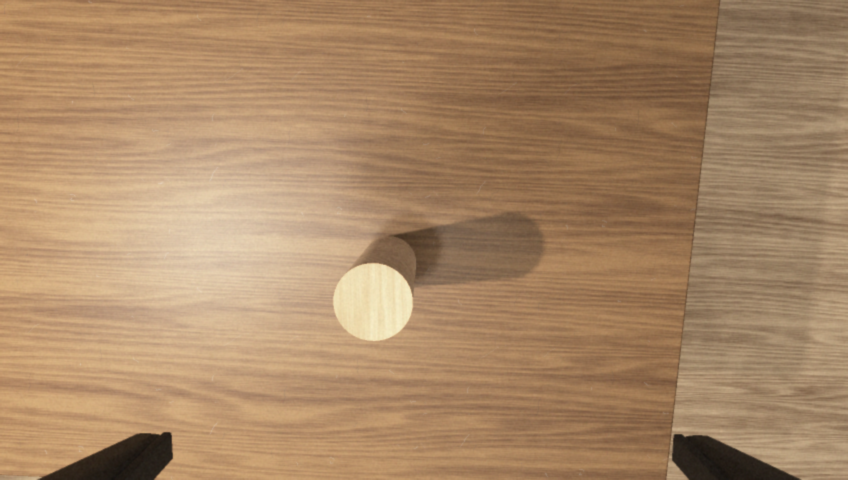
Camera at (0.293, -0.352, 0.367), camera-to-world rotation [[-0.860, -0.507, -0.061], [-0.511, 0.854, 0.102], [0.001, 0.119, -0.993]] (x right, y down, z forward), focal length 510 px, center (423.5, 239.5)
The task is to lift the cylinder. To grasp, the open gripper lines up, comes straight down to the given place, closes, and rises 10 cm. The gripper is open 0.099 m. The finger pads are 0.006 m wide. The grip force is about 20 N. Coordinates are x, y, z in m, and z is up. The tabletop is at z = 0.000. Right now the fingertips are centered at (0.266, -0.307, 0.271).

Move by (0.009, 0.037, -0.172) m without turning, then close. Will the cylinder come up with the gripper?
No.

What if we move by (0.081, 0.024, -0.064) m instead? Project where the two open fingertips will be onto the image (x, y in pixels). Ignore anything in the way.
(11, 278) and (321, 280)

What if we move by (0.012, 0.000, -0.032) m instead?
(192, 358) and (574, 360)
